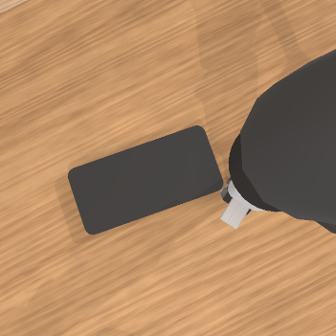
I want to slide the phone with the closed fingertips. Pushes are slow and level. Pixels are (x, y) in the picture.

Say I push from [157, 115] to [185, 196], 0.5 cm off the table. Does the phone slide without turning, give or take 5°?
No.

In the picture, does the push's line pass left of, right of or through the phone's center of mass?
Right of it

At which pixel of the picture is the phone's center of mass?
[145, 179]

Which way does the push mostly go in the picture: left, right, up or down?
down
